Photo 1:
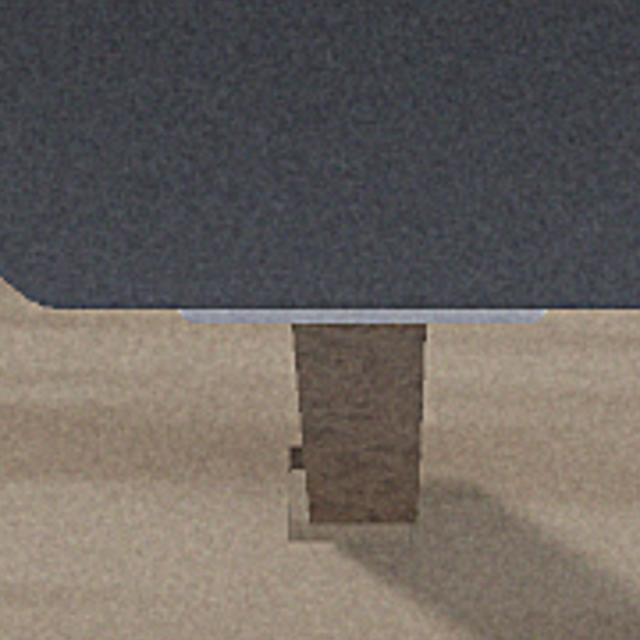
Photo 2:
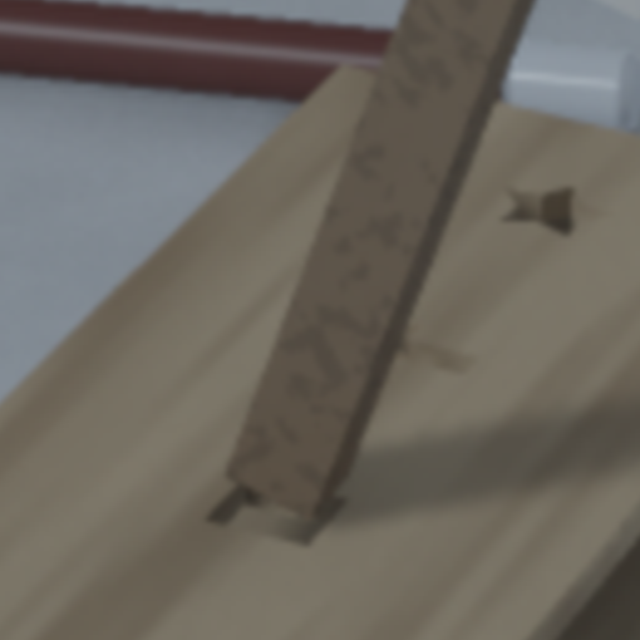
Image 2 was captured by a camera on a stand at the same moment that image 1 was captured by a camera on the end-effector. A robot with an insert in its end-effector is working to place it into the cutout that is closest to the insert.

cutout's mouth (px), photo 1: (349, 493)
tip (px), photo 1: (363, 475)
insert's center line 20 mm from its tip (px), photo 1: (360, 348)
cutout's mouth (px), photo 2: (277, 510)
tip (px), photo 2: (284, 479)
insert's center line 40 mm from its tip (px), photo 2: (459, 30)
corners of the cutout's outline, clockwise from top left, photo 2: (247, 473), (350, 499), (307, 546), (203, 520)
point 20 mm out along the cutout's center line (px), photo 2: (294, 261)
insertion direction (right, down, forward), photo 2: [-0.10, 0.85, 0.52]
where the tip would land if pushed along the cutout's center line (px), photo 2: (283, 504)
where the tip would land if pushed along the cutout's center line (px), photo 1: (363, 494)

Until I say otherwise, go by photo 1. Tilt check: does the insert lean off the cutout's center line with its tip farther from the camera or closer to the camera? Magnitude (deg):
farther, 16°

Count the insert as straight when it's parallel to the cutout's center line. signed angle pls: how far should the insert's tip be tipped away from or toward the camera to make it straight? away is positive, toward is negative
-16°

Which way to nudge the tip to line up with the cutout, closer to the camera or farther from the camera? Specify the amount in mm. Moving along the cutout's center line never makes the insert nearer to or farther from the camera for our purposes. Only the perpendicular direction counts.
0 mm

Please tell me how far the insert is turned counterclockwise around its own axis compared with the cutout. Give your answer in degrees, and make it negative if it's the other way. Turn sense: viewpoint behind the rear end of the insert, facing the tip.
0

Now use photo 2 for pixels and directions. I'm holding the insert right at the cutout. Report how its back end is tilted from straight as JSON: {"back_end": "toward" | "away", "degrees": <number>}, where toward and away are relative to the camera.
{"back_end": "toward", "degrees": 7}
